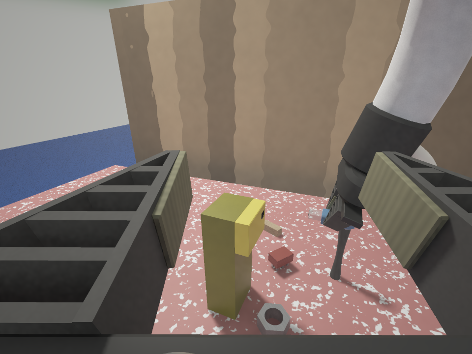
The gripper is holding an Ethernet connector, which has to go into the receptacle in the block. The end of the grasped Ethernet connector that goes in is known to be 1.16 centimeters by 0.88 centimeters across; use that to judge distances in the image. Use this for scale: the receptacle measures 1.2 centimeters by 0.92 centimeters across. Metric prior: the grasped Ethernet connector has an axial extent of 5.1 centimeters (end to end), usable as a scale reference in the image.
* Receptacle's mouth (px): (262, 214)
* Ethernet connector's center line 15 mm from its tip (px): (321, 216)
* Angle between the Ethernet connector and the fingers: 73 degrees
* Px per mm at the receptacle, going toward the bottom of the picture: 0.8
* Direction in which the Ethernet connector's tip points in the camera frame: [-0.92, -0.15, 0.36]
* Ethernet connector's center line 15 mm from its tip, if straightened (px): (321, 216)
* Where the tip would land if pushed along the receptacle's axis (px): (263, 204)
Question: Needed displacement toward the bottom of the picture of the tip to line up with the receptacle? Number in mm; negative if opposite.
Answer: 12.5
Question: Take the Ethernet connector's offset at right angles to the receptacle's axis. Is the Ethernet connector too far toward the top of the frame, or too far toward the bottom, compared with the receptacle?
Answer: Too far toward the top
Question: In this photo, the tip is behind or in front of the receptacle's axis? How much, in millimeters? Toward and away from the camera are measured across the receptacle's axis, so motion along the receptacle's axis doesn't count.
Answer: Unclear from this view: probably between 12.0 mm in front and 10.0 mm behind. I'd look again from closer, or from another side.
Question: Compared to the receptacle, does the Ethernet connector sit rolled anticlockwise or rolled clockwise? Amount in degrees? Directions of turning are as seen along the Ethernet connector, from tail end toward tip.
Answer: Unclear from this view: probably between 28 degrees clockwise and 21 degrees anticlockwise. A closer look or another angle would help.
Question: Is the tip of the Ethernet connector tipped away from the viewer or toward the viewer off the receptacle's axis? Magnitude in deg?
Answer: Unclear from this view: somewhere between 8 degrees toward and 20 degrees away. I'd look again from closer, or from another side.
